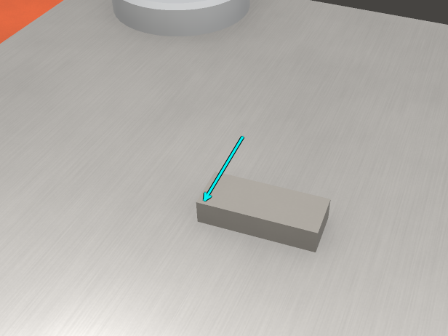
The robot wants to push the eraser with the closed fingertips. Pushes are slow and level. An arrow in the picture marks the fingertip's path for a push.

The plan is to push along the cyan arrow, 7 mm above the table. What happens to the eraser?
It slides, and turns counterclockwise by about 35° (seen from above).
